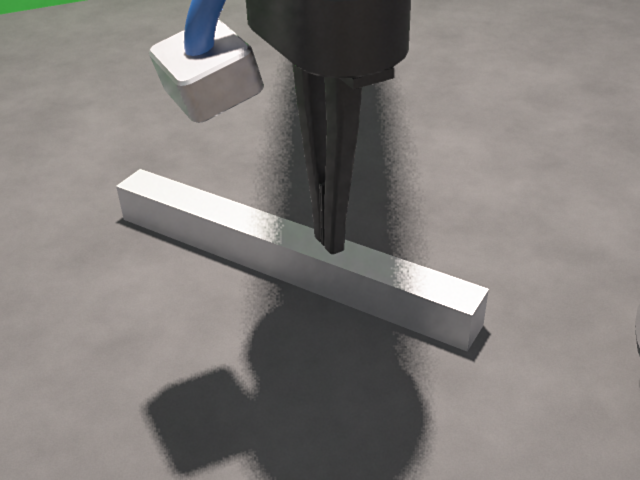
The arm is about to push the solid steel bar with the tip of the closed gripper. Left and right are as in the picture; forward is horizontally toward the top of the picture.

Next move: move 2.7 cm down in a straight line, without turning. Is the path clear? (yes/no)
no
